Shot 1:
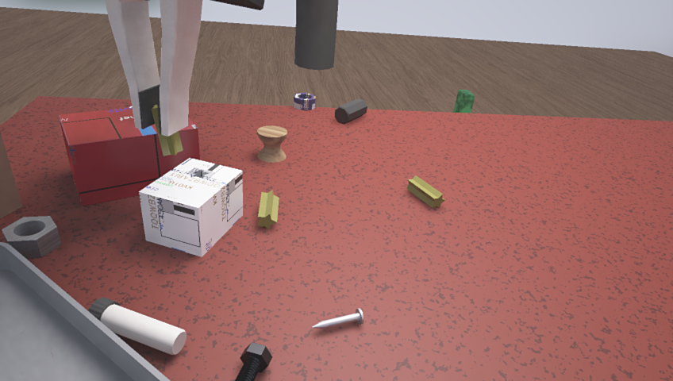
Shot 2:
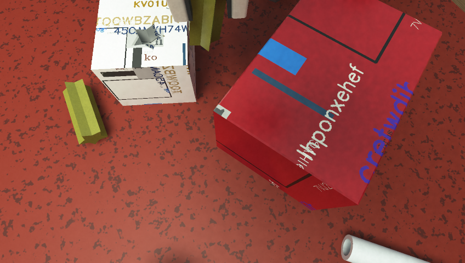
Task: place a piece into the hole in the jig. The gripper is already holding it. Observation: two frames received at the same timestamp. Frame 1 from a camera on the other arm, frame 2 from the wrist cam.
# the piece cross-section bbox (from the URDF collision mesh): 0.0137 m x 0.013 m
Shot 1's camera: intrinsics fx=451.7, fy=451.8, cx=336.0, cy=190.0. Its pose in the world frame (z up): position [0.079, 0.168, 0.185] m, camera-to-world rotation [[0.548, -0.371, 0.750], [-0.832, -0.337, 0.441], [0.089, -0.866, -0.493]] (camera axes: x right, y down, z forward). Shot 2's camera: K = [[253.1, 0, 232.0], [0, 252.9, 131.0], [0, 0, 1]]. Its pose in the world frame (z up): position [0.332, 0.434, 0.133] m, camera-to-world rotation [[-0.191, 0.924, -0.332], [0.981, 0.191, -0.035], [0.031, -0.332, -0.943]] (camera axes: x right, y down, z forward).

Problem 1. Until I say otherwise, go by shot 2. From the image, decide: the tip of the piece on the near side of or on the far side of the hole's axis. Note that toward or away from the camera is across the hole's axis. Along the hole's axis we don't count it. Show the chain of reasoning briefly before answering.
Shot 2: bottom at [202, 38], hole at [148, 35]
Shot 1: bottom at [172, 152], hole at [198, 173]
Let g be the gap along the axis, d the offset away from shot 2's camera, and s the offset to the right in shot 2
s ≈ 23.1 mm
In shot 2 it looks -7.6 mm out along the axis: 0.67 g + 0.73 d - 0.1 s = -7.6
In shot 1 it looks 15.5 mm out along the axis: 0.89 g - 0.43 d + 0.18 s = 15.5
Solving: g = 6.4 mm, d = -13.1 mm
Answer: Near side
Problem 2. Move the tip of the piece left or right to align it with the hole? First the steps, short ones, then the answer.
Bottom at [202, 38], hole at [148, 35]
Gap along the axis ≈ 6.4 mm
Pushed straight in, it lands at [204, 48]
Its miss has a component of 50.9 px right
Scale that way ≈ 2.21 px/mm
Offset = 50.9 / 2.21 = 23.0 mm
Answer: Left
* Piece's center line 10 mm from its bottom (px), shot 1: [169, 138]
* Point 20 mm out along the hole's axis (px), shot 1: [196, 146]
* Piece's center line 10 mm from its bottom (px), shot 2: [204, 20]
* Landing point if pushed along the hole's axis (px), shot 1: [173, 160]
